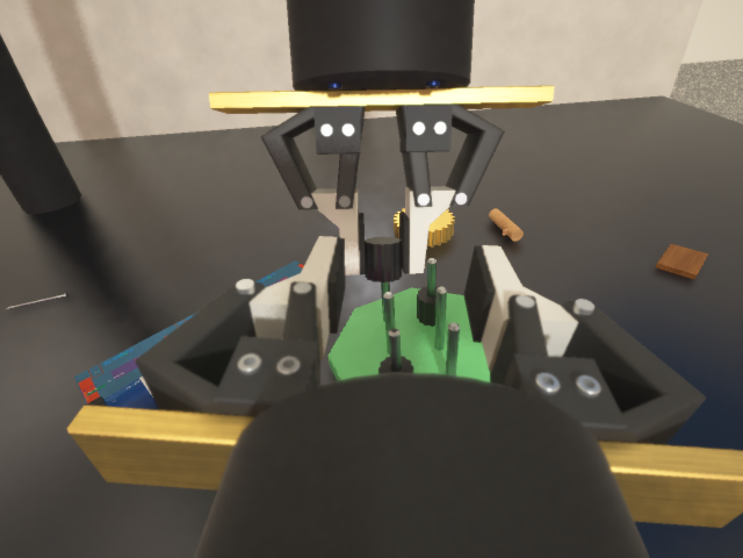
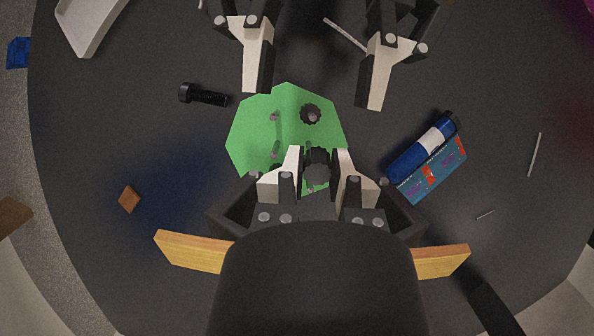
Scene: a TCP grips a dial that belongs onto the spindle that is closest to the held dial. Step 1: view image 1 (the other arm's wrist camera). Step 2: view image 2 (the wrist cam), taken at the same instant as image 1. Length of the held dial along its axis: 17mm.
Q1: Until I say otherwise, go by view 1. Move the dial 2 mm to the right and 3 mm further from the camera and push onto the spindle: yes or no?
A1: No. Swing the dial's back end 3° to the left and 18° nearer to the camera, pivoting on its leading end. Then make that move, and push it straight on.
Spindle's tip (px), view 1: (388, 293)
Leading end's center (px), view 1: (383, 277)
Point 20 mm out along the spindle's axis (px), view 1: (386, 258)
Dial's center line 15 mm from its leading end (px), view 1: (382, 244)
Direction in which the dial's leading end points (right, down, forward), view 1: [0.02, 0.95, 0.31]
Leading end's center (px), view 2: (316, 157)
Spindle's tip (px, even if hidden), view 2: (312, 156)
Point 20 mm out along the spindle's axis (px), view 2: (314, 166)
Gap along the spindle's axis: 12 mm
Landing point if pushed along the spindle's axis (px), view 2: (315, 152)
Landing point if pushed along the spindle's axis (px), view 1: (384, 297)
